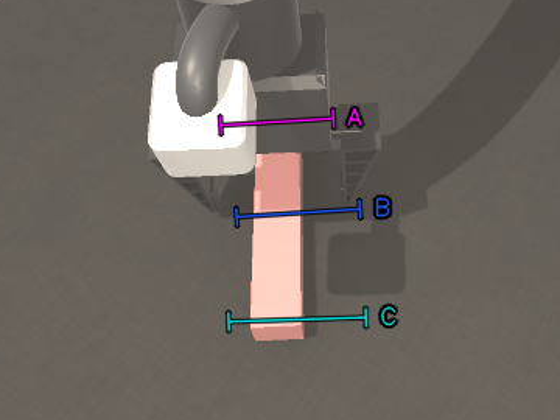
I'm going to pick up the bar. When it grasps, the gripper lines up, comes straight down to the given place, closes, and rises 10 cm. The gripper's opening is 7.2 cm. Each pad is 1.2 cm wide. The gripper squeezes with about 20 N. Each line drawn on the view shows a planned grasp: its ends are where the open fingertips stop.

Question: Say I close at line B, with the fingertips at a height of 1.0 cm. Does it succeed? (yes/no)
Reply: yes
